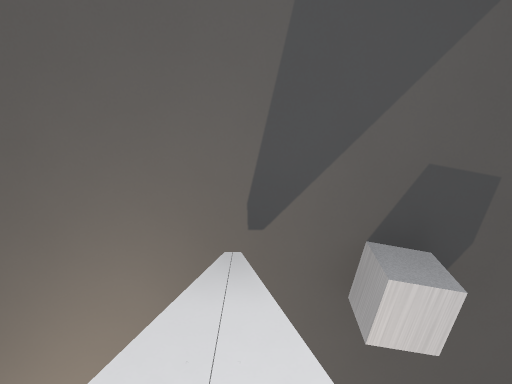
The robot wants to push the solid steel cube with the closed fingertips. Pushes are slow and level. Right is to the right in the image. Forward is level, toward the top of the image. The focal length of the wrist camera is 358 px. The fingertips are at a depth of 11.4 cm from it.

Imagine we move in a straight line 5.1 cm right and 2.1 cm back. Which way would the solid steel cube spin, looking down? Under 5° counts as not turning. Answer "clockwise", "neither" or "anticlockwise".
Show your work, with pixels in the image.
The push goes from (233, 263) to (386, 319).
In the image, it goes mostly right.
The center of mass is at (400, 295). Projected to the push's height, it's at (398, 291).
The push's line passes below the center of mass.
Pushing right, below the center of mass, turns it counterclockwise.
Answer: anticlockwise
